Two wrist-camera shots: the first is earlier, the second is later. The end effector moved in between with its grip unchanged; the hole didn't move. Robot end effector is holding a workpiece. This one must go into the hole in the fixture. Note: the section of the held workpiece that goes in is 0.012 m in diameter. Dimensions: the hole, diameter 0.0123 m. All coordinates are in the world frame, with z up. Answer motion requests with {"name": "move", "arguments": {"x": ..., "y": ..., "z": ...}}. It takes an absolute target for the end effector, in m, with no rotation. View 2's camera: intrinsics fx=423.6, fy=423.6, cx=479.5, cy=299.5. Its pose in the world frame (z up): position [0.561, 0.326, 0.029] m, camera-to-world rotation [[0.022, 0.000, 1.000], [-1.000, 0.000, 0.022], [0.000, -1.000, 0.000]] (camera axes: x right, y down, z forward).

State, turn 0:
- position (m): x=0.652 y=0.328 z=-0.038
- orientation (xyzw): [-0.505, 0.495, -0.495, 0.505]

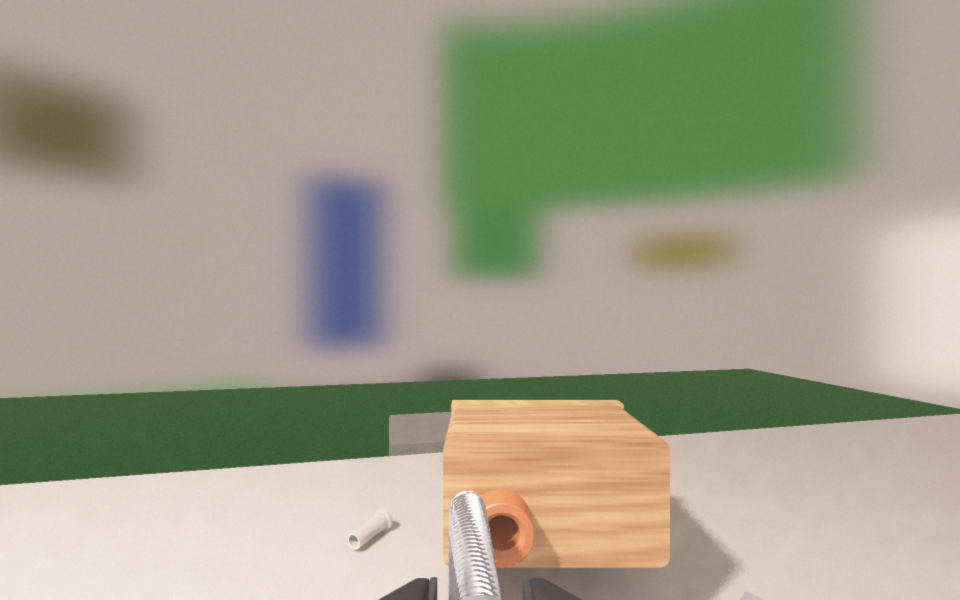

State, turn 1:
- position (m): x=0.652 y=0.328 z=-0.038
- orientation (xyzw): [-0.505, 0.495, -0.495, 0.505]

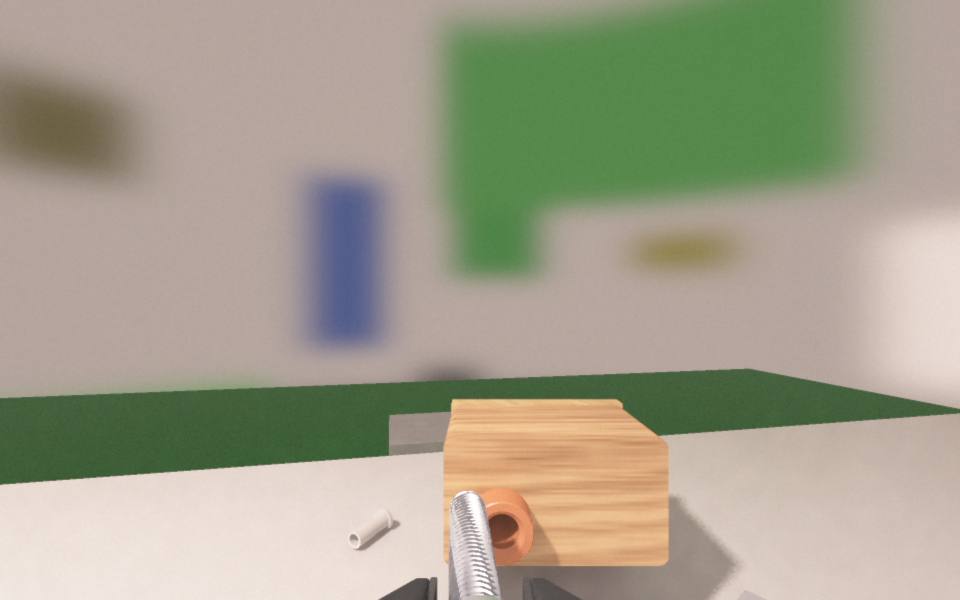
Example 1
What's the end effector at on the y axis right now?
0.328
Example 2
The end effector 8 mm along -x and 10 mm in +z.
{"name": "move", "arguments": {"x": 0.644, "y": 0.328, "z": -0.028}}
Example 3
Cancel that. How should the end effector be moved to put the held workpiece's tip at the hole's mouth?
{"name": "move", "arguments": {"x": 0.660, "y": 0.316, "z": -0.051}}
